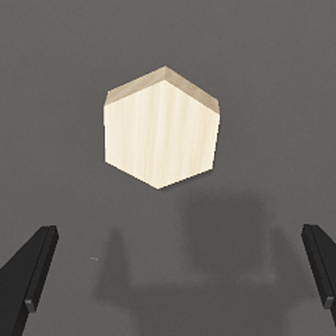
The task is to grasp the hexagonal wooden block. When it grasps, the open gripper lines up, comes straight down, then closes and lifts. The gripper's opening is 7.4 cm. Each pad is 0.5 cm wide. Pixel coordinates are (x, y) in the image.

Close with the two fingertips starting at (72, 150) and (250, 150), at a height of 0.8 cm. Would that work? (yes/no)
yes
